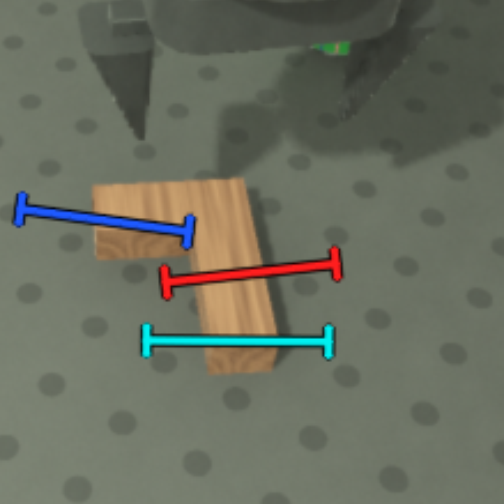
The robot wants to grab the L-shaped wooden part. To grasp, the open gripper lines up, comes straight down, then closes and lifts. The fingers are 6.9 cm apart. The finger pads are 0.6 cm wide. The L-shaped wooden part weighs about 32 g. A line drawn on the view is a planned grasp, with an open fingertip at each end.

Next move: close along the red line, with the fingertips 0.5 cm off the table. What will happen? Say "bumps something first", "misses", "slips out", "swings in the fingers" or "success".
success
